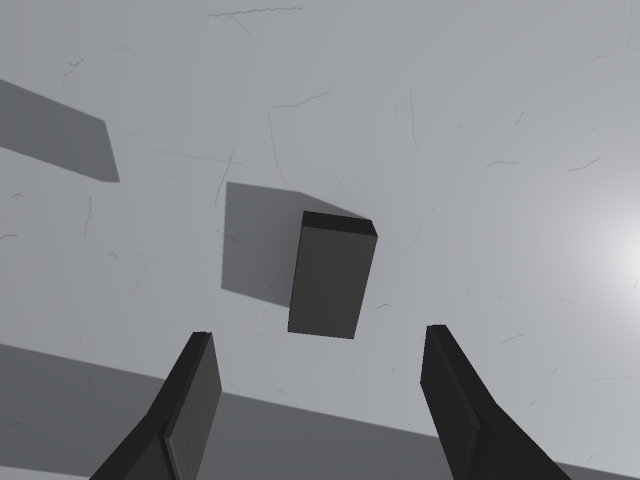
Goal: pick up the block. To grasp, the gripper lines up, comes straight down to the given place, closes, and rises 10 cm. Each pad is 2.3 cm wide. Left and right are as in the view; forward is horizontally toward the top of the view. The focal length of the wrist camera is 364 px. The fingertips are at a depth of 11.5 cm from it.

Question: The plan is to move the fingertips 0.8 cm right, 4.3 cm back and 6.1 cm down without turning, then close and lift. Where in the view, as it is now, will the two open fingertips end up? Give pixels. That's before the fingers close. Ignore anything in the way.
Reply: [270, 341] and [395, 337]

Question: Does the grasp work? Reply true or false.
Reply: false

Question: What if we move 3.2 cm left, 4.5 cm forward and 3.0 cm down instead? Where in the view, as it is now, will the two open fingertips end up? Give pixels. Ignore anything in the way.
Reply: [127, 197] and [319, 191]

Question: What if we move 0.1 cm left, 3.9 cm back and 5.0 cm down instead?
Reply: [249, 350] and [383, 346]

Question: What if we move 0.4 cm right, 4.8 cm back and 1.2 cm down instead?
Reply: [247, 432] and [409, 427]
